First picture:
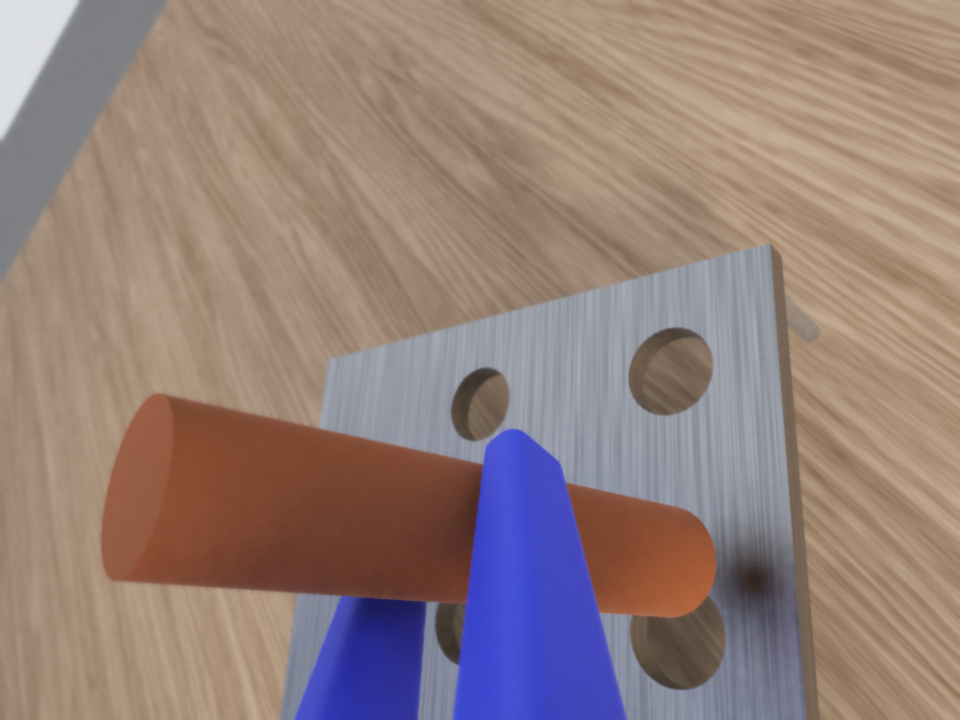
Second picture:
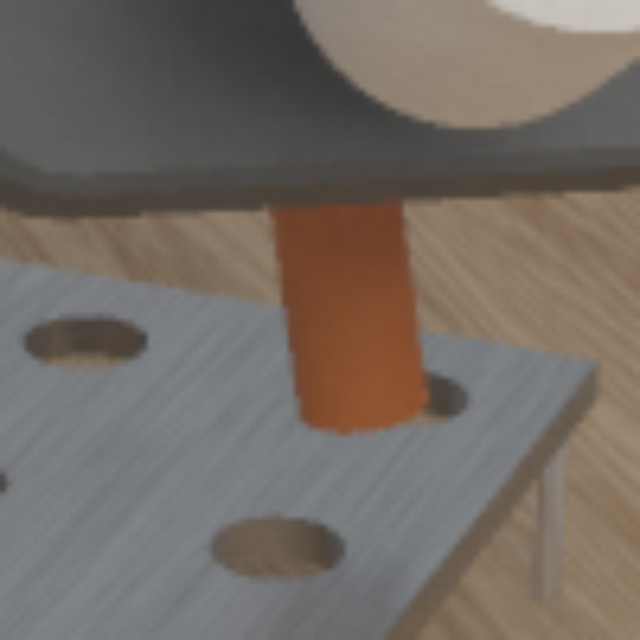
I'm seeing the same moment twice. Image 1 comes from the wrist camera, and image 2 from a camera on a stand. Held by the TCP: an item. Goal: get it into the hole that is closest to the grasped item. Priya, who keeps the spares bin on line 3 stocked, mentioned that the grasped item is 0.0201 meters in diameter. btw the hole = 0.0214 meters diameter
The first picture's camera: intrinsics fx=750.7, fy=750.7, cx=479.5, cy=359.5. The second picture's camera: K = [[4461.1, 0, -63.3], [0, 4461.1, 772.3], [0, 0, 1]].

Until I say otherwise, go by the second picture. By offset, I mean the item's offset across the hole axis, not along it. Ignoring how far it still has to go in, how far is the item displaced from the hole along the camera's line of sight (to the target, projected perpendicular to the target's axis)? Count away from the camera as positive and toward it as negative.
+9 mm
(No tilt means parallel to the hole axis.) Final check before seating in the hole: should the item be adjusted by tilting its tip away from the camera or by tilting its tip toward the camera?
It should be adjusted by tilting its tip 2° away from the camera.
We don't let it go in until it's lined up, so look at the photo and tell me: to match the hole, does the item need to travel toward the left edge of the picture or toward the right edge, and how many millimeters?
Toward the left edge, 13 mm
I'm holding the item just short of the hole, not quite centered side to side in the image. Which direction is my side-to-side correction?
Leftward.
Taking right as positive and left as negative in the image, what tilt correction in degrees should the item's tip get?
-8°
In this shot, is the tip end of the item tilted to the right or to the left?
It's tilted to the right.
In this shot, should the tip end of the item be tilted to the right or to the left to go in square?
It should be tilted to the left.
